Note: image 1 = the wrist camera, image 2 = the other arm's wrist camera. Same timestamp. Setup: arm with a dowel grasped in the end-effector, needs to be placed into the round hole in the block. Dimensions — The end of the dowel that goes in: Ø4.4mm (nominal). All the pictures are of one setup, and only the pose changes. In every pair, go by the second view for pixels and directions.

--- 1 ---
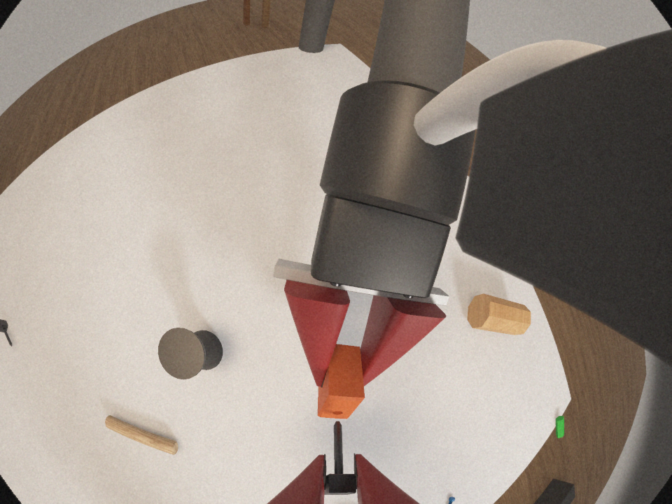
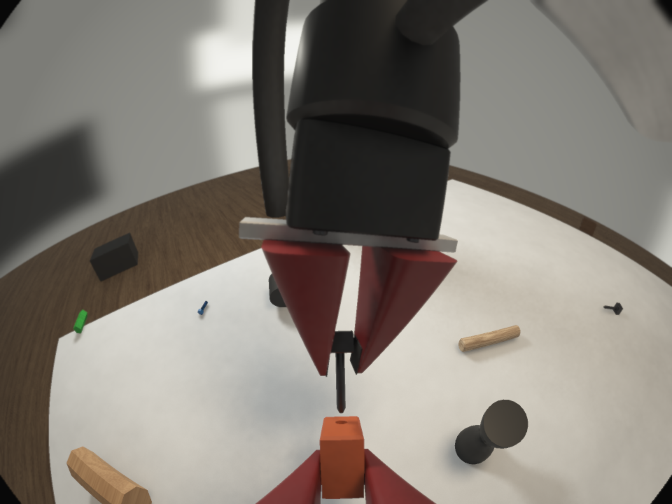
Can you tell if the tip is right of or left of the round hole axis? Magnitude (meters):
0.0000 m
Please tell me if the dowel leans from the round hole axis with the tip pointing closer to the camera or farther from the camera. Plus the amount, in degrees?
0°
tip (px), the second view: [341, 412]

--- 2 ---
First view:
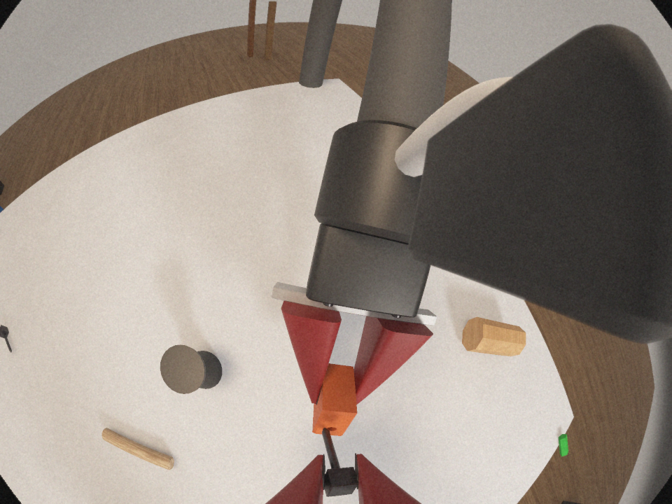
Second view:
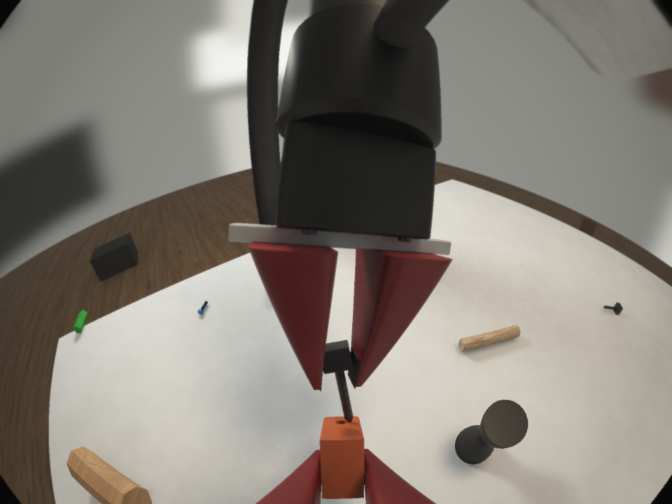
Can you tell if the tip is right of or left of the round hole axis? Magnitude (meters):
right, 0.0040 m
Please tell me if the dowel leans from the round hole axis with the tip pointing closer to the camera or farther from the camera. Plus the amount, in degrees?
farther, 15°
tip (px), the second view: [349, 421]

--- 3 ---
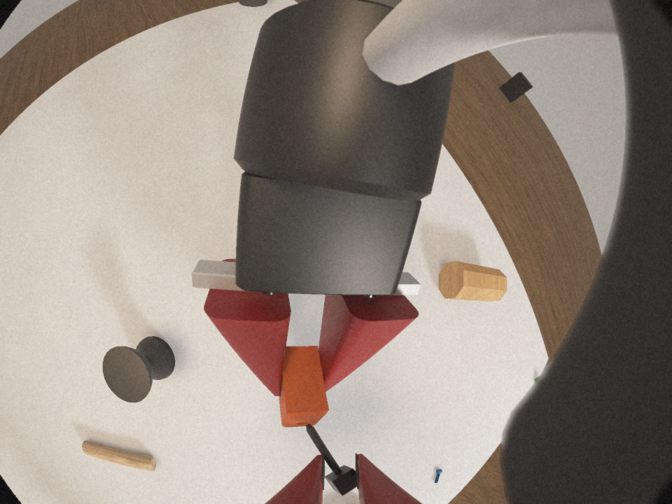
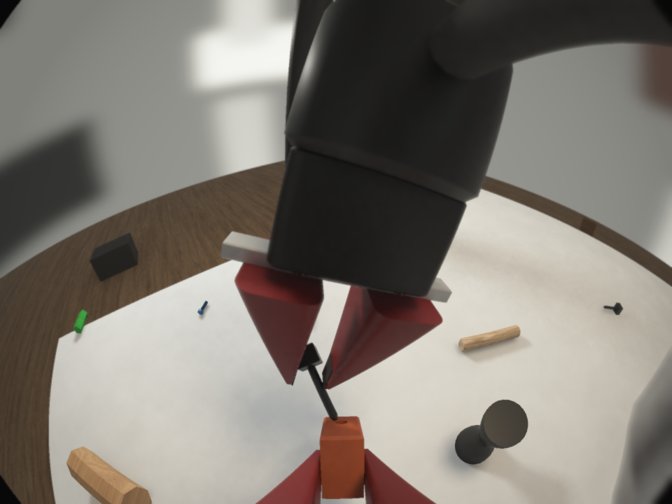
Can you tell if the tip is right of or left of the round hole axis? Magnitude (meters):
left, 0.0027 m
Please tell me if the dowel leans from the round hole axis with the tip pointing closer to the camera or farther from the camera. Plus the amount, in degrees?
closer, 15°
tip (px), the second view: [335, 420]
